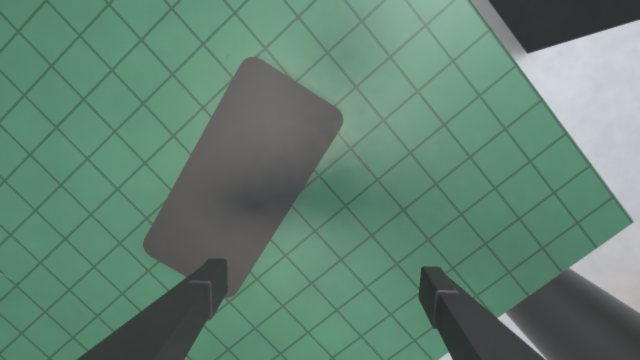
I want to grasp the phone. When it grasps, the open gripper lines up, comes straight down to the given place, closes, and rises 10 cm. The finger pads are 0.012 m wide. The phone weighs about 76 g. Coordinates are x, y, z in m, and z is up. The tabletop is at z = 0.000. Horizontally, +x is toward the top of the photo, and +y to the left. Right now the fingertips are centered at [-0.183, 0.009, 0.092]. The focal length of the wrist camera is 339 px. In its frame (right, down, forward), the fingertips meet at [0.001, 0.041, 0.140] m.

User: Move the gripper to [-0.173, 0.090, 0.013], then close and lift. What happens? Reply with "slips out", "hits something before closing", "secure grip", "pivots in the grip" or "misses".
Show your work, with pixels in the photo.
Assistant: Open fingertips: [138, 202] and [260, 206]
Their height above the table: 0.013 m
Way in: clear.
Between the pads: nothing. They close 0.004 m short of it.
Answer: misses
